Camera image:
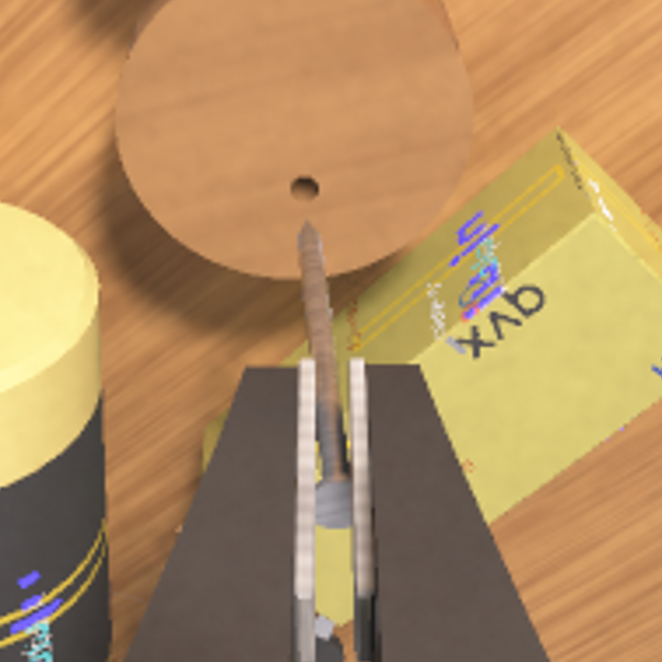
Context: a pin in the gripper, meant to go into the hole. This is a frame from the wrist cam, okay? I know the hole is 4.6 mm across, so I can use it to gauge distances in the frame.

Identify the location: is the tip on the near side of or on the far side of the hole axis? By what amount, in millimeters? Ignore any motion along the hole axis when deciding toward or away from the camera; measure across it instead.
Near side, 3.5 mm

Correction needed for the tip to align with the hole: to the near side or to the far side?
Far side

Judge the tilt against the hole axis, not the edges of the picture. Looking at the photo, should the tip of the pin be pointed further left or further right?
It should be pointed further right.

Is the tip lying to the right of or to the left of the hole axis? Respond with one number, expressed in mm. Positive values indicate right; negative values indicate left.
+0.2

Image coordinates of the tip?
[307, 220]

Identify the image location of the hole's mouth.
[304, 189]

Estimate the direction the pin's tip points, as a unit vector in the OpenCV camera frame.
[-0.02, -0.61, 0.79]

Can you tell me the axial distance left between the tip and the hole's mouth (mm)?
16.2 mm

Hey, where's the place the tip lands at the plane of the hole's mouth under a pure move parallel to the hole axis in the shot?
[305, 169]

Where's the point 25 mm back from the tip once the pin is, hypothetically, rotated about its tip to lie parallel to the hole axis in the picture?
[309, 317]

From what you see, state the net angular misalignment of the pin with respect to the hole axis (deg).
3°
